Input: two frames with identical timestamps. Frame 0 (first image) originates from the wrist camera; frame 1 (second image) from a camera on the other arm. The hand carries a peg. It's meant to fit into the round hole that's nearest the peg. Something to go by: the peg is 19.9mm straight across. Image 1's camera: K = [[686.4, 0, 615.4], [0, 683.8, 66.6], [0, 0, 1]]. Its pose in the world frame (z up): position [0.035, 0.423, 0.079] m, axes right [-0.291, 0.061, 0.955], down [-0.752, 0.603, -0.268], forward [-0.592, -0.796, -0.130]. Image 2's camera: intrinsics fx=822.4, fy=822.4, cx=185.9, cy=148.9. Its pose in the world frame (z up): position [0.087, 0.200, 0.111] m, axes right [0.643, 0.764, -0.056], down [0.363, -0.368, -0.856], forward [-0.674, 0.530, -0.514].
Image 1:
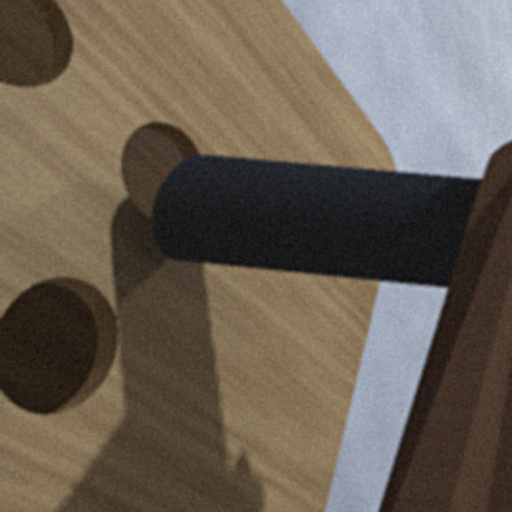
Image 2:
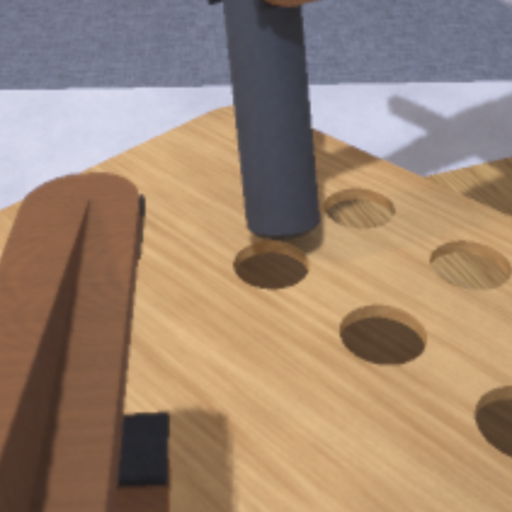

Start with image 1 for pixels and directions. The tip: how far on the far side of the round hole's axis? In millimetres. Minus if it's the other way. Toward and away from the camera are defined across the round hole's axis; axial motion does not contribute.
-4.5
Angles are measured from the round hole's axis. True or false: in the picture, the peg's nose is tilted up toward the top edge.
True
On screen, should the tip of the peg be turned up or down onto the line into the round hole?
down
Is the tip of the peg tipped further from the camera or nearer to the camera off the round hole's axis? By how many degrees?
Nearer, 3°
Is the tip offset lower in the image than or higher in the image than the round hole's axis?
Lower
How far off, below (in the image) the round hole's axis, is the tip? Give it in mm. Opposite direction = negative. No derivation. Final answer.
7.2
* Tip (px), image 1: (182,205)
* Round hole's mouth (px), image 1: (166,171)
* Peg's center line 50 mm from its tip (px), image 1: (439,230)
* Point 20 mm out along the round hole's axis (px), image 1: (256,146)
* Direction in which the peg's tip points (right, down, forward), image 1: [-0.99, -0.07, 0.08]
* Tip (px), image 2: (283,230)
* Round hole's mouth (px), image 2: (271,264)
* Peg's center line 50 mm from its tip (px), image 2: (266,45)
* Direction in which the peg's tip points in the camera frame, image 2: [0.12, 0.97, 0.19]
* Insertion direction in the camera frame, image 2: [0.06, 0.86, 0.51]
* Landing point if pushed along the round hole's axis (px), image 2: (283,246)
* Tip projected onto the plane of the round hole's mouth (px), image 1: (158,212)
